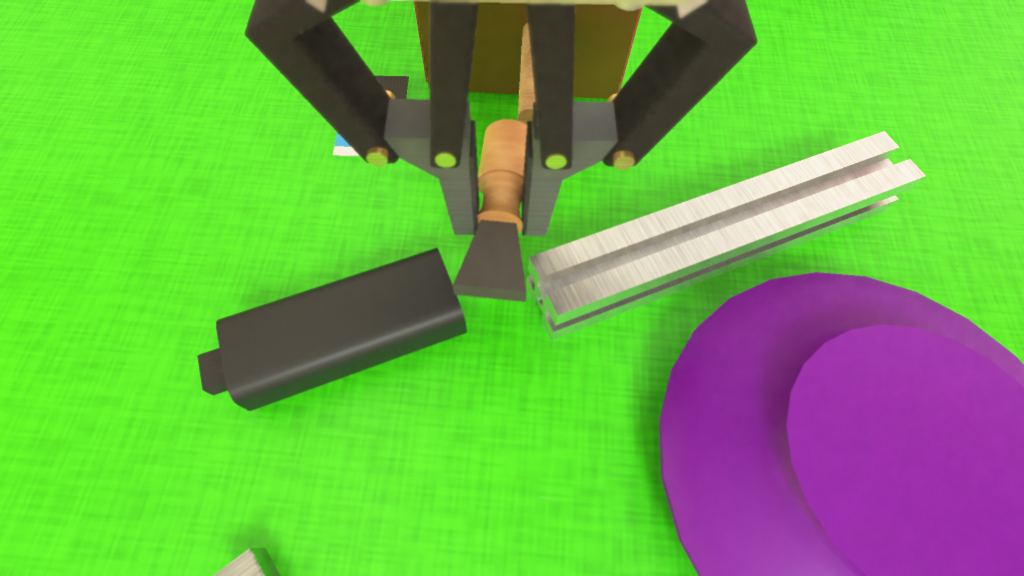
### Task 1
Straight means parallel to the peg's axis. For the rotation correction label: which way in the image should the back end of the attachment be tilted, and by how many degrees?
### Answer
Right, 3°

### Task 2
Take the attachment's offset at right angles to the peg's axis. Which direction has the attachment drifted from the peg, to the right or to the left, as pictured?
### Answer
It has drifted to the left.

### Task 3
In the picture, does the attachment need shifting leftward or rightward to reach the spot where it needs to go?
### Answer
It needs shifting rightward.

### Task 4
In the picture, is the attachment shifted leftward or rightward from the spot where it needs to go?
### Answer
It's shifted leftward.
